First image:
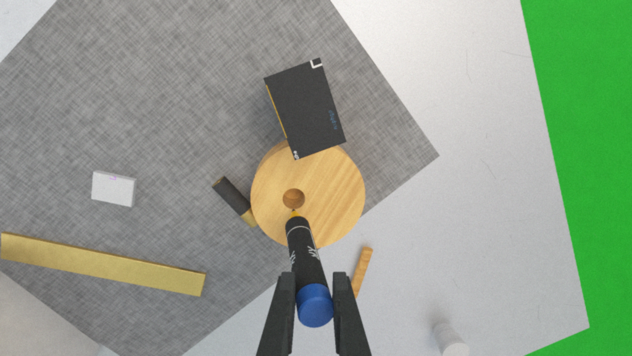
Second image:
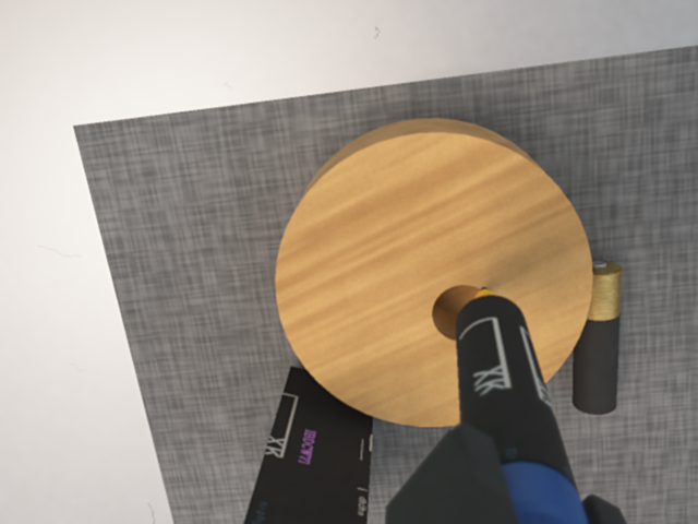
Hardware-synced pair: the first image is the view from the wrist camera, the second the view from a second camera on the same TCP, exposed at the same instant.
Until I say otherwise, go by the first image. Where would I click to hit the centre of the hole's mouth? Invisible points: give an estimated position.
(293, 198)
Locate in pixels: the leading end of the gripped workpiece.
(293, 210)
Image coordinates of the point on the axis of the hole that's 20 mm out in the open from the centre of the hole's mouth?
(294, 209)
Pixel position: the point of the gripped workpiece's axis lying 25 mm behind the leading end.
(296, 224)
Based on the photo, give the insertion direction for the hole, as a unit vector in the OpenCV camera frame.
[-0.09, -0.32, 0.94]
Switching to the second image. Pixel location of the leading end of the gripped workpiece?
(483, 289)
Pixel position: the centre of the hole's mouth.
(462, 313)
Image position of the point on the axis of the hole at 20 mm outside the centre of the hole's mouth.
(469, 343)
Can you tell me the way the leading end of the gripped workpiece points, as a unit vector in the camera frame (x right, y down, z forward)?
[0.13, -0.29, 0.95]
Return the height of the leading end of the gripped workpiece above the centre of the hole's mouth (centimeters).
0.02
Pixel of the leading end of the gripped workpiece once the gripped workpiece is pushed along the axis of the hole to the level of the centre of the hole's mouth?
(483, 289)
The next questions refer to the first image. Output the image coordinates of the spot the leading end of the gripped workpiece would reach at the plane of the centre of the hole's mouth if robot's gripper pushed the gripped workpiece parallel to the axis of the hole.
(293, 209)
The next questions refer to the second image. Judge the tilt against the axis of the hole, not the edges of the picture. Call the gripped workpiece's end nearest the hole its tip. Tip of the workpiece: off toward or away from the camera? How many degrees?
Away, 3°
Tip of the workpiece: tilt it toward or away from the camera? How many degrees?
Toward, 3°
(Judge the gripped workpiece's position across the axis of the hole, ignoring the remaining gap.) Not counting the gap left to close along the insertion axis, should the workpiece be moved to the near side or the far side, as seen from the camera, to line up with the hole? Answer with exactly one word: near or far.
far
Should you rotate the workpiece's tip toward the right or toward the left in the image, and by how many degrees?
Toward the left, 3°
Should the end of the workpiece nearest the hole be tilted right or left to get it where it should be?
left
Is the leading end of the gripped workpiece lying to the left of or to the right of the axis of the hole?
Right
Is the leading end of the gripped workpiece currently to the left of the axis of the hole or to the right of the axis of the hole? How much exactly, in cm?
0.77 cm right
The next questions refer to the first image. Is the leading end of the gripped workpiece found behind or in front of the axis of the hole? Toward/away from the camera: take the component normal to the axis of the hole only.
Behind
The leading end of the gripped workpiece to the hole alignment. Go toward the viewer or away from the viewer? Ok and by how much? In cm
0.96 cm toward
